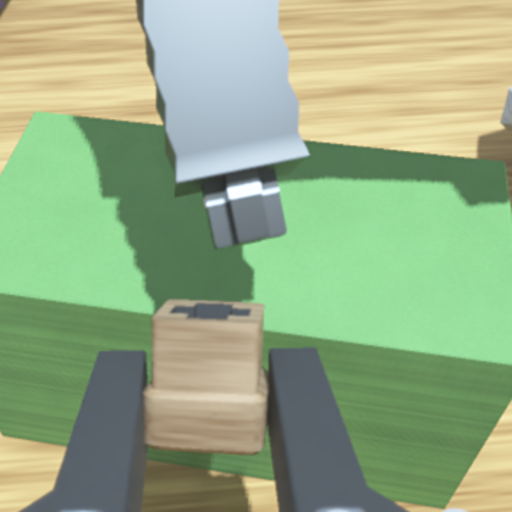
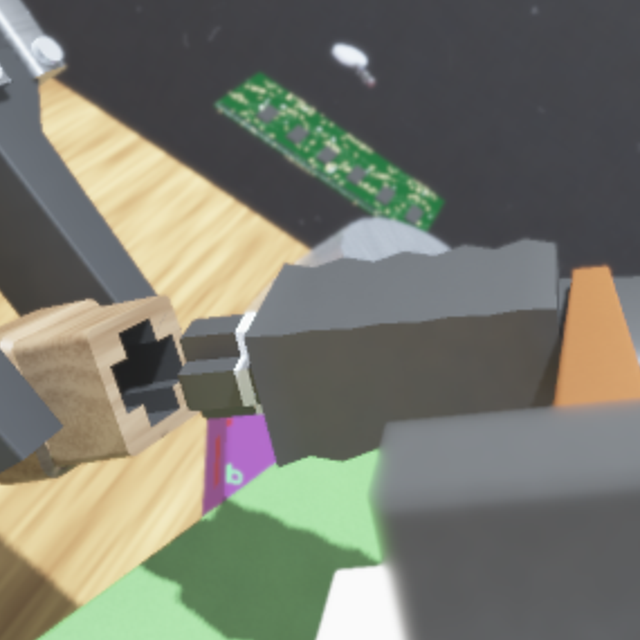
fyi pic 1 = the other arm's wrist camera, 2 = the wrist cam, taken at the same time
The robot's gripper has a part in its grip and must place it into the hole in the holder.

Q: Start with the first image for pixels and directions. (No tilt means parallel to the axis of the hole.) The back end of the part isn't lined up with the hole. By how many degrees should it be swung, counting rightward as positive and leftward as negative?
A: +13°
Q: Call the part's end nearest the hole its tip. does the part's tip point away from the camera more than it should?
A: no
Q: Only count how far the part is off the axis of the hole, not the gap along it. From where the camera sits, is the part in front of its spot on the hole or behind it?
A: in front
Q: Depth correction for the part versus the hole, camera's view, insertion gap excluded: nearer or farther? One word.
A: farther
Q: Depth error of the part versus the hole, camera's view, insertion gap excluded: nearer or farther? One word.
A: nearer
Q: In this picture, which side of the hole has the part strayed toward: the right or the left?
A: It has strayed toward the right.
